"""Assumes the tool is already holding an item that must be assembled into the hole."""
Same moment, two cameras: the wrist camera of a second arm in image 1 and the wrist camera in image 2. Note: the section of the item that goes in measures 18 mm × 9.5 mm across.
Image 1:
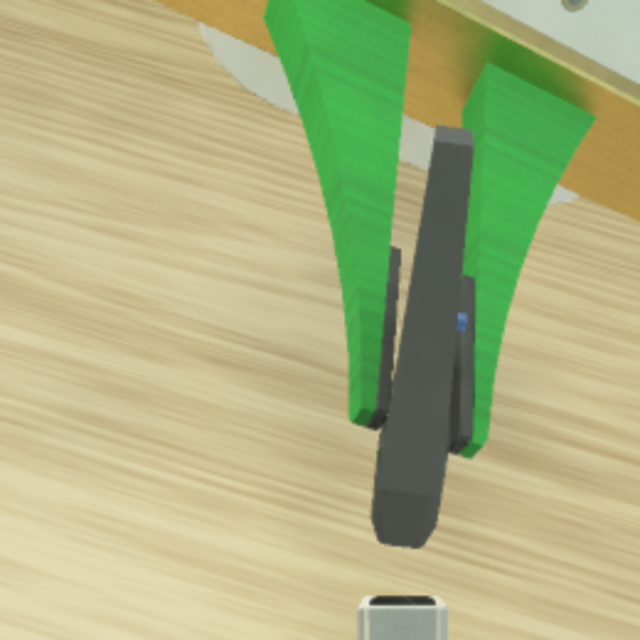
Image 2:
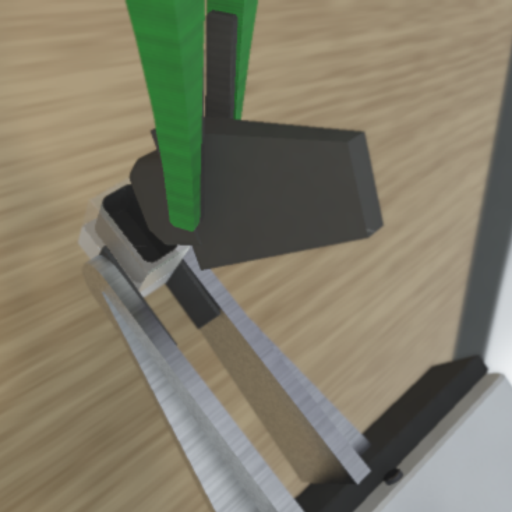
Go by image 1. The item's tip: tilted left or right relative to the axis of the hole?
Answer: Left

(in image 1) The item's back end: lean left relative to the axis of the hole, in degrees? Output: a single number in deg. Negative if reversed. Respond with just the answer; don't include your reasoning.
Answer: -7

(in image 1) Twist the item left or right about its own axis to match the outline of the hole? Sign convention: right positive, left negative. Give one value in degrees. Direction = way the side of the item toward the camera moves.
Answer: 1

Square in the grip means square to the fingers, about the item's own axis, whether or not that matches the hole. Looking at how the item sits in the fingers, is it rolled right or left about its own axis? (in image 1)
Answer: Left

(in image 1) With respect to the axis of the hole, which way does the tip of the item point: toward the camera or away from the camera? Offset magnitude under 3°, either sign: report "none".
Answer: Away

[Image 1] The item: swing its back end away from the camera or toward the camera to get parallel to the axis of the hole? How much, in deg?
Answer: 32° away

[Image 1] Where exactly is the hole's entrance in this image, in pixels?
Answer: (402, 600)

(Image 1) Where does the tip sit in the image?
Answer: (402, 523)

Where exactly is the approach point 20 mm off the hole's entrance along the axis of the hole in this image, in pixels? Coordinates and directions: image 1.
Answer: (402, 468)

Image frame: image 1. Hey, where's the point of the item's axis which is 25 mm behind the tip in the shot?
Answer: (423, 362)

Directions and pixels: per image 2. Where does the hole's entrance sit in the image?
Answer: (140, 222)

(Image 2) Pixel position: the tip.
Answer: (152, 197)

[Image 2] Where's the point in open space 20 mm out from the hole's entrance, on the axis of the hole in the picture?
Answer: (161, 177)

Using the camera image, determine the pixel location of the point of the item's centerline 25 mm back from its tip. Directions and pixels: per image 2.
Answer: (236, 193)

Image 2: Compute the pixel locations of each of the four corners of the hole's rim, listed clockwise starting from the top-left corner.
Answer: (97, 200), (133, 180), (182, 244), (148, 266)

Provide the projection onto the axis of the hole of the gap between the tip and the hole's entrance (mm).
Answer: 11.8

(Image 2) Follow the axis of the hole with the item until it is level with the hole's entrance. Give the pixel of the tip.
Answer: (140, 222)

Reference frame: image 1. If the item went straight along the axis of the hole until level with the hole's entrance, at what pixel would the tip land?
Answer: (402, 600)

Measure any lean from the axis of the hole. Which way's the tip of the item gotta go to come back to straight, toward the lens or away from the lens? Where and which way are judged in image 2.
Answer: Toward
